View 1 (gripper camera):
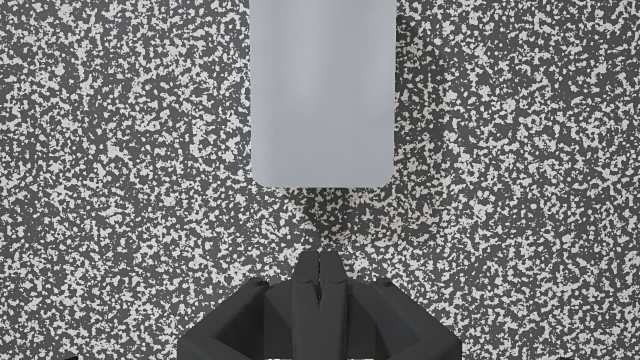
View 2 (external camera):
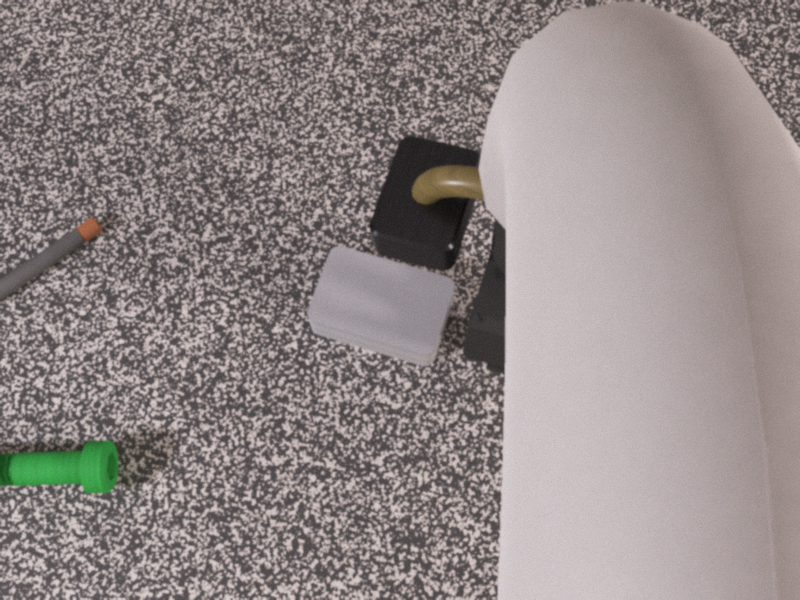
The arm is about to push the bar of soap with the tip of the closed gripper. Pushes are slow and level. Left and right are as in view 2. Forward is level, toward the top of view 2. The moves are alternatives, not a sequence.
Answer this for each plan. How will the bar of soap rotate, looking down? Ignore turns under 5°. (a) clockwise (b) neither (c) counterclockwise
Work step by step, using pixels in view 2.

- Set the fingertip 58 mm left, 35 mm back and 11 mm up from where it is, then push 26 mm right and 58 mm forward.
Center of mass: [381, 305]
Path: [413, 397] to [454, 309]
Looking along the push, its line passes 43 mm right of the center of mass.
Pushing on the right turns it counterclockwise.
Answer: c

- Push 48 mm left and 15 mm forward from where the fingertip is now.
Center of mass: [381, 305]
Path: [504, 347] to [428, 325]
Looking along the push, its line passes 1 mm left of the center of mass.
That leaves almost no lever to turn it.
Answer: b
